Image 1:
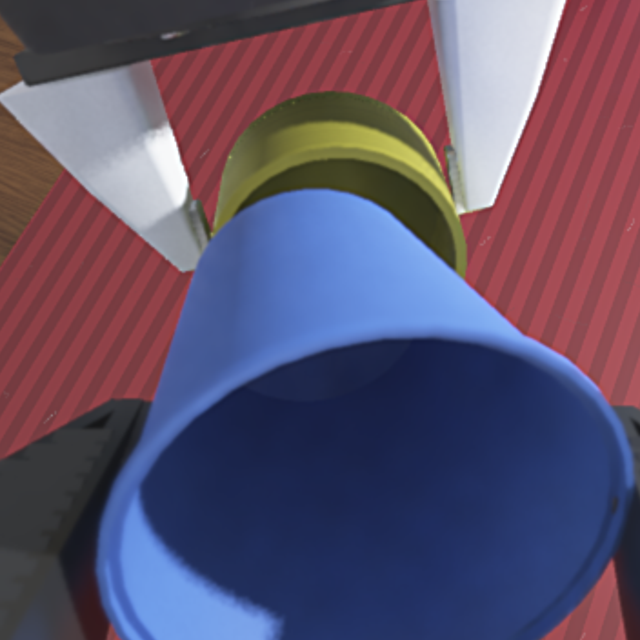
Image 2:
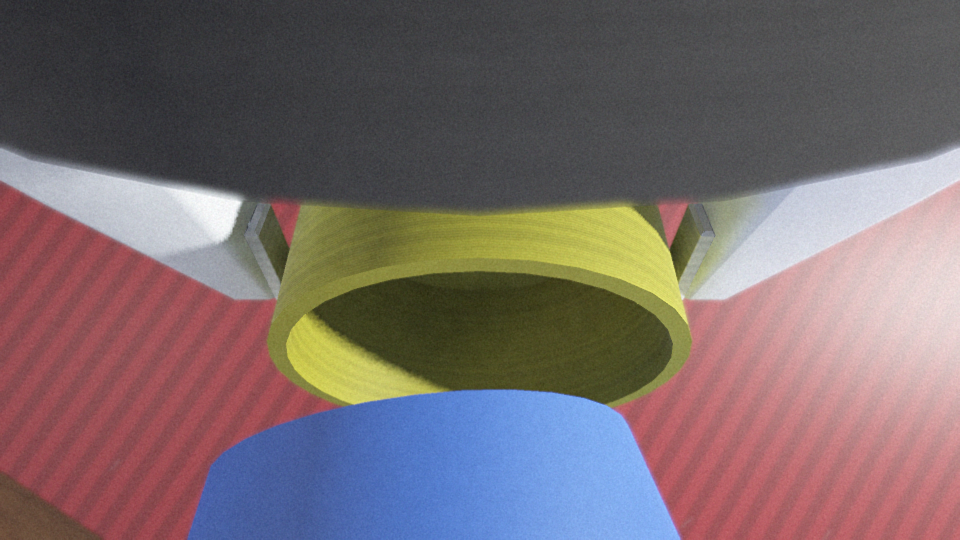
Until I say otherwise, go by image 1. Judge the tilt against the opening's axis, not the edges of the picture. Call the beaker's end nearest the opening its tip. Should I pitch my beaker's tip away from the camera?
No.
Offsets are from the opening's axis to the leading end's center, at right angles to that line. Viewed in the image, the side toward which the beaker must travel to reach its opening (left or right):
Right
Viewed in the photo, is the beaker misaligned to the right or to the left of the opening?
Left
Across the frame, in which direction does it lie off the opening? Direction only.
left
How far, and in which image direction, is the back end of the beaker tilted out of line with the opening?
7° to the right
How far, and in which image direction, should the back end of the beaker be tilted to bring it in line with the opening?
7° to the left
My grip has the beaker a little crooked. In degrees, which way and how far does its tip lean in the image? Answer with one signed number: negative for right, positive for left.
7°
